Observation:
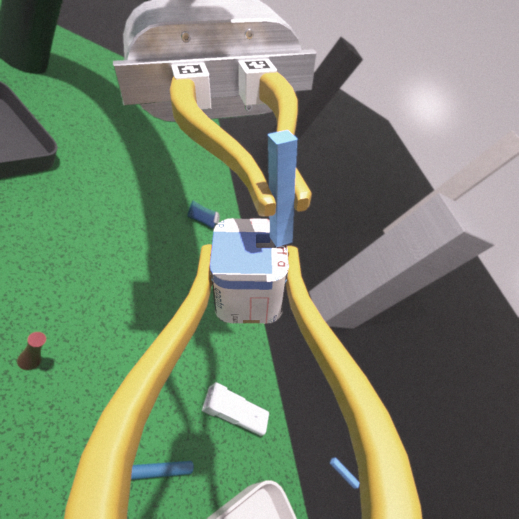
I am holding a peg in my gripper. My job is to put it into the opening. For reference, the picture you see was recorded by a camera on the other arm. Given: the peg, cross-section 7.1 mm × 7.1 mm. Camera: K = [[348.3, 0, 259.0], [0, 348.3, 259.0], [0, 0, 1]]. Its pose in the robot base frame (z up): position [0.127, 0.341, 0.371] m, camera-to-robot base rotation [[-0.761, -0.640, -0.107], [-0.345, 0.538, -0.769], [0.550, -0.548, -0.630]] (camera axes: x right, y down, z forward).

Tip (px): (280, 239)
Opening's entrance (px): (265, 241)
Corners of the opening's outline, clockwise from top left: (255, 233), (275, 234), (276, 248), (255, 248)
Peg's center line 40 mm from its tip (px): (282, 146)
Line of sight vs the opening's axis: 45°
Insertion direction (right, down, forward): [-0.03, 0.67, 0.74]
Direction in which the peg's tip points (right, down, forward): [0.03, 0.69, 0.72]
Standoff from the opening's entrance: 0.0010 m
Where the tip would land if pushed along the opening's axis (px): (280, 240)
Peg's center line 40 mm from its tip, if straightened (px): (290, 148)
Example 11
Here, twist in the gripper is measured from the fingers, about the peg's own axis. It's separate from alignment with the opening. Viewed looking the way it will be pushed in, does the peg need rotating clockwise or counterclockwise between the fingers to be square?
clockwise
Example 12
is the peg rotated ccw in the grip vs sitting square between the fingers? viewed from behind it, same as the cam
yes
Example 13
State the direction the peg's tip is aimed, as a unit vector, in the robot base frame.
[-0.55, -0.19, -0.82]
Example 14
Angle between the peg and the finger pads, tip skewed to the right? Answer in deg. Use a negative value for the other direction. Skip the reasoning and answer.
3
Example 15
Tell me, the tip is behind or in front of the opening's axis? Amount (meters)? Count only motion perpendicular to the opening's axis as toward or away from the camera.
Behind, 0.0008 m
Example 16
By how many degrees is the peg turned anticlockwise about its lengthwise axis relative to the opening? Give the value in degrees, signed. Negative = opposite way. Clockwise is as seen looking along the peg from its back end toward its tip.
22
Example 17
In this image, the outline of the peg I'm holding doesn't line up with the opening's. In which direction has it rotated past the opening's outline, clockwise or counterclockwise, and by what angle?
Counterclockwise, 22°.
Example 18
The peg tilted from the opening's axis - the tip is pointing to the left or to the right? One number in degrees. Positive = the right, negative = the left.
4
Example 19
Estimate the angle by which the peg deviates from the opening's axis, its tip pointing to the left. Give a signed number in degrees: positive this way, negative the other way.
-4
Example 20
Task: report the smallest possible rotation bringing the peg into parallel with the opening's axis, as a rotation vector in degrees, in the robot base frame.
[0, -4, 1]
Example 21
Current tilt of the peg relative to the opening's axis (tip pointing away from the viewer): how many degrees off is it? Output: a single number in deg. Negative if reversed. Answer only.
-1
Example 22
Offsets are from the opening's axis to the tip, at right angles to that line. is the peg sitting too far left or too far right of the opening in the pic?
too far right
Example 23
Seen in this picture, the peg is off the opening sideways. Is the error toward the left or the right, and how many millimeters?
Toward the right, 6.0 mm
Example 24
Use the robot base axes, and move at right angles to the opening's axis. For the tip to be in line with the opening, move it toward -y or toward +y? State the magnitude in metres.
+y, 0.0024 m
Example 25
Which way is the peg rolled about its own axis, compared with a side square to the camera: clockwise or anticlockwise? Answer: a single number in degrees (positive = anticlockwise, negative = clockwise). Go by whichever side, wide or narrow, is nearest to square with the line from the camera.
26
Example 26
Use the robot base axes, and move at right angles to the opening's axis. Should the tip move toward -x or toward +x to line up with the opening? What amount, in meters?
+x, 0.0045 m
